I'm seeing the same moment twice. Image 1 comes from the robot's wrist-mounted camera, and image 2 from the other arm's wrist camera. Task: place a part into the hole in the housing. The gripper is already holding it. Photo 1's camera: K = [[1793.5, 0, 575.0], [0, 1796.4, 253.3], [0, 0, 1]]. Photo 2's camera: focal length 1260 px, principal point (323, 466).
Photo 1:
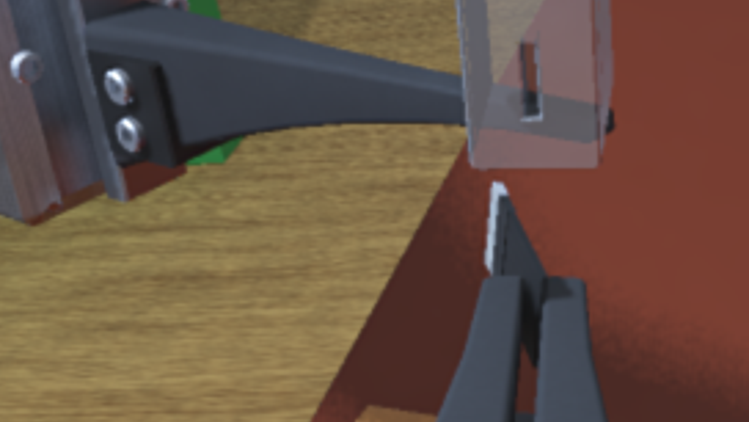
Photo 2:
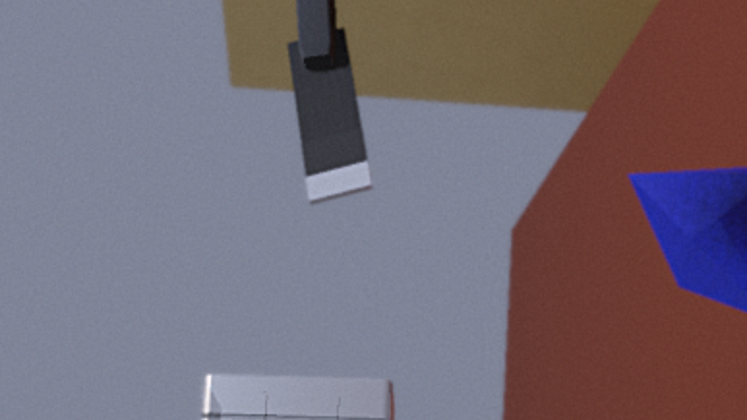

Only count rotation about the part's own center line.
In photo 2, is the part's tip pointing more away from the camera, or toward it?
toward
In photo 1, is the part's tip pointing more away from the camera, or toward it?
away
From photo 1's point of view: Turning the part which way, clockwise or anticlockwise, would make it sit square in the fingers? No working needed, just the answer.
anticlockwise
